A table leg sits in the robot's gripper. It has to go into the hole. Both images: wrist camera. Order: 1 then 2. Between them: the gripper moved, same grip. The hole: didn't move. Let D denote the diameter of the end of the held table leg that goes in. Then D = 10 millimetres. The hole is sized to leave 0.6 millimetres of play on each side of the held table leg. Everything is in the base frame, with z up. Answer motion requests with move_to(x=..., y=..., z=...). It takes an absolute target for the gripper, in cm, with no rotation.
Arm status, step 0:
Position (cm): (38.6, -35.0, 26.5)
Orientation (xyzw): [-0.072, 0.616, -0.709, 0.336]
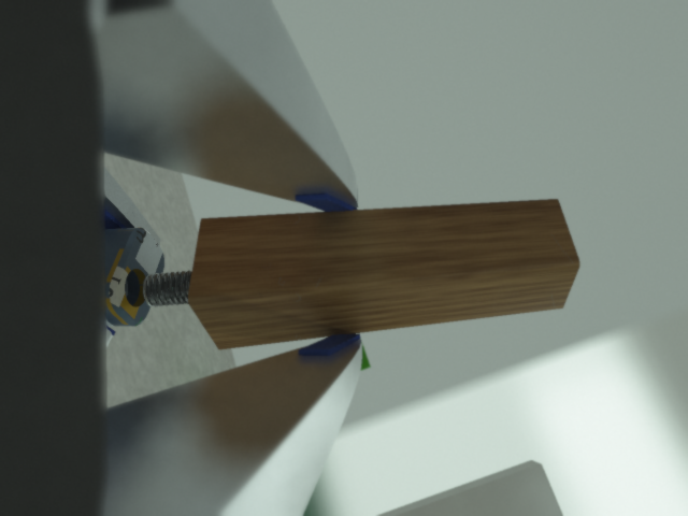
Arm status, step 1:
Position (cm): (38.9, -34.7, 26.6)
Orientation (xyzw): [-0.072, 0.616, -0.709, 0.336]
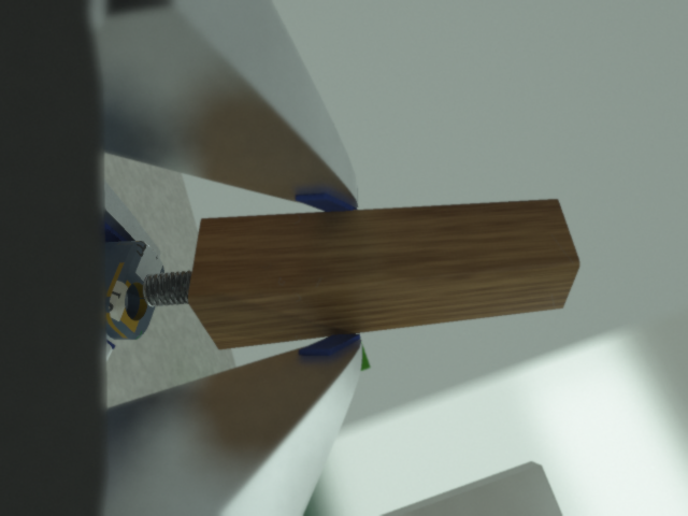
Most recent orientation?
[-0.072, 0.616, -0.709, 0.336]

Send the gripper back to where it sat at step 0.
move_to(x=38.6, y=-35.0, z=26.5)
